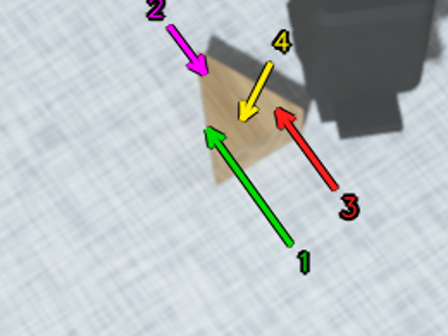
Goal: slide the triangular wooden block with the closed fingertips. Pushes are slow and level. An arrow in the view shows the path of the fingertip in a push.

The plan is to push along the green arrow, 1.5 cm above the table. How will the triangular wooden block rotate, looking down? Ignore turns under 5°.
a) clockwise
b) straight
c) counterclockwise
a
